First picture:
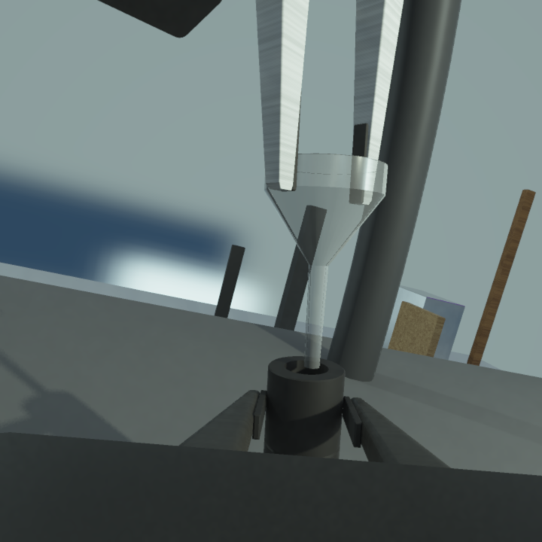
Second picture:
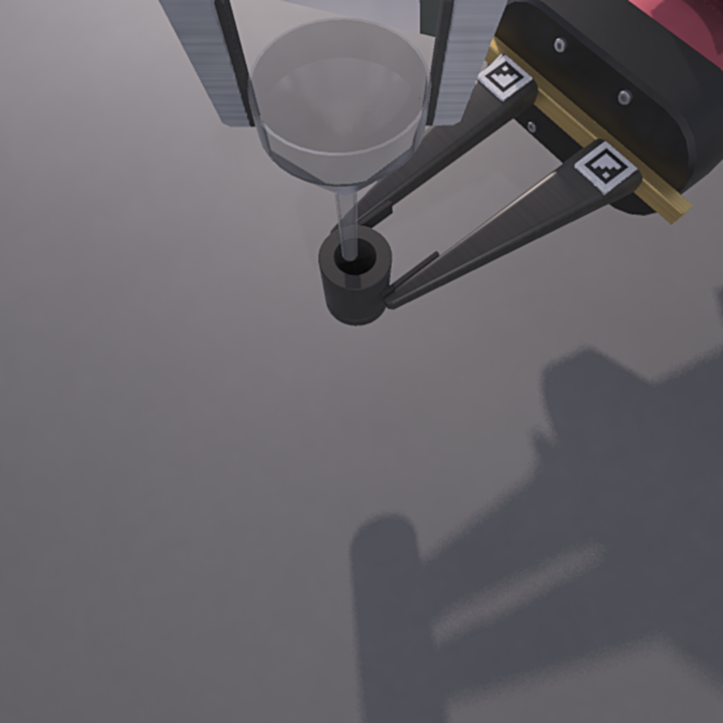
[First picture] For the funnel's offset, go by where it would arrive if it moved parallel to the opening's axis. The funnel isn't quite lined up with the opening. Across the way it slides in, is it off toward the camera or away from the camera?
away
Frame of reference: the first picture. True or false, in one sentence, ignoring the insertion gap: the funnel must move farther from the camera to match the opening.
False, it must not move farther from the camera.
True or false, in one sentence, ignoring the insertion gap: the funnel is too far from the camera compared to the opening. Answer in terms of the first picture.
True, it is too far from the camera.
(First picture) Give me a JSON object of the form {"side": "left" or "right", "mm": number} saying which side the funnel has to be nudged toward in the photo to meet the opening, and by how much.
{"side": "left", "mm": 2}
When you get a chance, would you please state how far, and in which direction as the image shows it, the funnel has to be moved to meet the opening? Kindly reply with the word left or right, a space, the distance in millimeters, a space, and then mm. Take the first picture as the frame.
left 2 mm
